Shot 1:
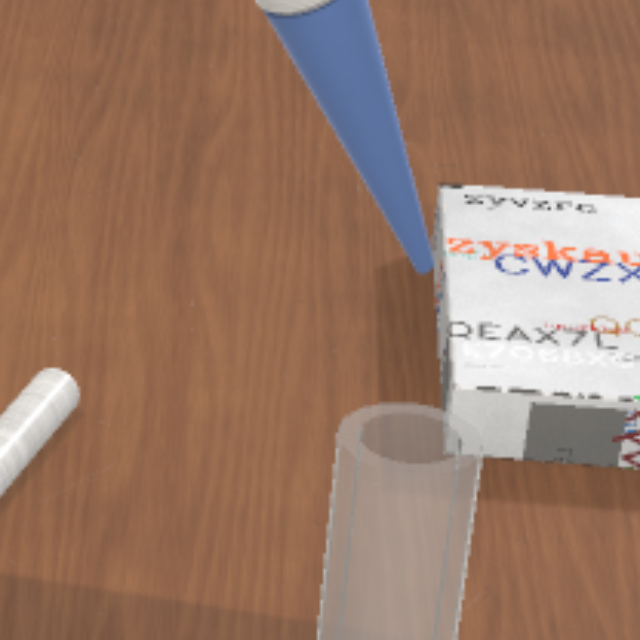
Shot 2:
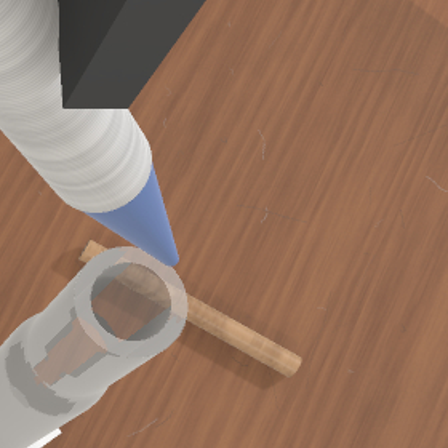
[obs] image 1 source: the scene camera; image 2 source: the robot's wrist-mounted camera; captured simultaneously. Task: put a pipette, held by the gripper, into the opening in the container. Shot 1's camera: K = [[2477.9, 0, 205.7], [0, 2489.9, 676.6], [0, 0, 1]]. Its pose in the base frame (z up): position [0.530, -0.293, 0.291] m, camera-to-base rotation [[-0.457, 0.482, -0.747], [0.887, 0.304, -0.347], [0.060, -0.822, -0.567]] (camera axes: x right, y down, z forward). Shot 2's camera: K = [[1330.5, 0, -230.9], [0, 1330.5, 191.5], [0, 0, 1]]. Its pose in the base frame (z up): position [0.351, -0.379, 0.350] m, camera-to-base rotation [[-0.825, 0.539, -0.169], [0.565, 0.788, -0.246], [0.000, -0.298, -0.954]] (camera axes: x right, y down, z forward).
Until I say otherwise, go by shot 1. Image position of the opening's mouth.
(410, 437)
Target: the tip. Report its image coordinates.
(425, 267)
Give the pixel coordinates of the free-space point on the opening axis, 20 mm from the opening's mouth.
(428, 288)
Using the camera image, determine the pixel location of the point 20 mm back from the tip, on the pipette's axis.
(369, 130)
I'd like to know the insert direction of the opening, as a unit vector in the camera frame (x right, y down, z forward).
[-0.06, 0.82, 0.57]
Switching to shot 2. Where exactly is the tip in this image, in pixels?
(170, 258)
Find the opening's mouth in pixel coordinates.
(130, 301)
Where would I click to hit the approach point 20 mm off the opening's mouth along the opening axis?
(167, 270)
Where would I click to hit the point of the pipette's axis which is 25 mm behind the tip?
(130, 204)
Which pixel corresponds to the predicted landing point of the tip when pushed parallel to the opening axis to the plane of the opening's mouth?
(130, 294)
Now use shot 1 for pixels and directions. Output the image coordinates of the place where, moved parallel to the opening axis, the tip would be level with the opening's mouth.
(405, 433)
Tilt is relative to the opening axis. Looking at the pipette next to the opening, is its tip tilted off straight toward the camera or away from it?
Its tip is tilted off away from the camera.
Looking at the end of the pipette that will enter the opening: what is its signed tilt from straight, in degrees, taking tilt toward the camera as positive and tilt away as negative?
-14°
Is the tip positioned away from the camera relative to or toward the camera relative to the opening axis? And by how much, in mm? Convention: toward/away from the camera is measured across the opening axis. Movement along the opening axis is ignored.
0.9 mm away
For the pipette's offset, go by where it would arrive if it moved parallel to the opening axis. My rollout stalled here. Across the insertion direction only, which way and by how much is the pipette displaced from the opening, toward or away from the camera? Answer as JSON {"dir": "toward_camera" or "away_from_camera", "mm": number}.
{"dir": "away_from_camera", "mm": 0.9}
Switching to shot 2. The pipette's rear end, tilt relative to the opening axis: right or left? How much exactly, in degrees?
27 degrees left
